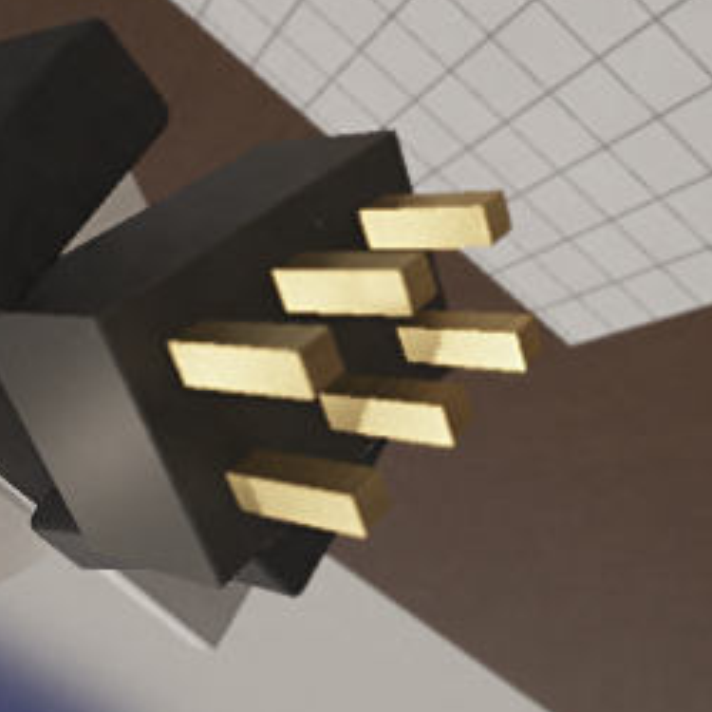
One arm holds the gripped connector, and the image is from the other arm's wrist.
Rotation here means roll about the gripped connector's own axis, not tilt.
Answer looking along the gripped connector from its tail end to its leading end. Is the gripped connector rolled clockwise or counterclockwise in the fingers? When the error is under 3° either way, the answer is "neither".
Counterclockwise
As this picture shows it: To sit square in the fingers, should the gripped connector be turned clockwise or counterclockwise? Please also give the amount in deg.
19.7° counterclockwise
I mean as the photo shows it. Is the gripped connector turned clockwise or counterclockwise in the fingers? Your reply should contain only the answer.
Clockwise
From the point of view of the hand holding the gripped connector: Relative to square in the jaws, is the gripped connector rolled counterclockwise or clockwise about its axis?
Counterclockwise
